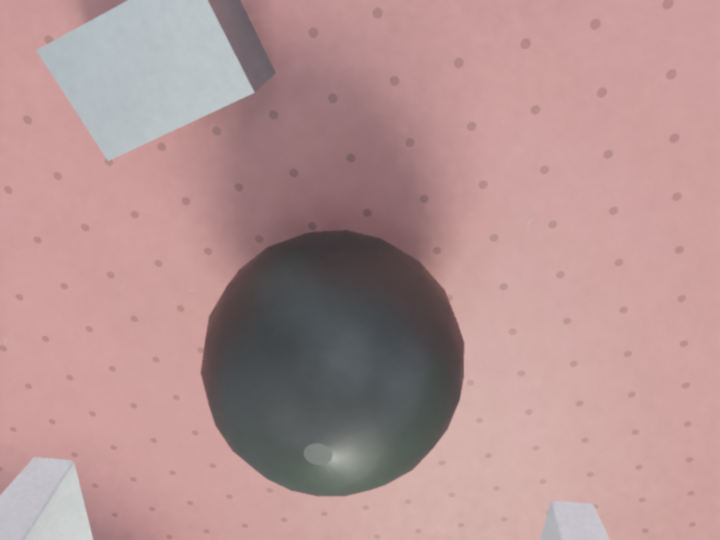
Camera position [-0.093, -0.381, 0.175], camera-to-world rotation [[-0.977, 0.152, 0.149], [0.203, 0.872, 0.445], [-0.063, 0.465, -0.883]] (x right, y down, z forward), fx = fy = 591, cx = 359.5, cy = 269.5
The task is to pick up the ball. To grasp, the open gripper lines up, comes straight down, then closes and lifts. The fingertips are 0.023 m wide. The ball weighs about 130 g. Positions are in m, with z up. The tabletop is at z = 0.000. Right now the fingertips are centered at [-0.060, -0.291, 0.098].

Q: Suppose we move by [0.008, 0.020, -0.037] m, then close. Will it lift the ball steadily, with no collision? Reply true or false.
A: false

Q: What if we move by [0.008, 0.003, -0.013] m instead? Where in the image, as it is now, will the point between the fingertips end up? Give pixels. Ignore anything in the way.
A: [284, 485]

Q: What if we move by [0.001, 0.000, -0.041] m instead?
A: [329, 386]

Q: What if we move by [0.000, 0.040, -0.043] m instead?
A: [363, 492]

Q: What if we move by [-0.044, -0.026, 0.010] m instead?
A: [547, 434]
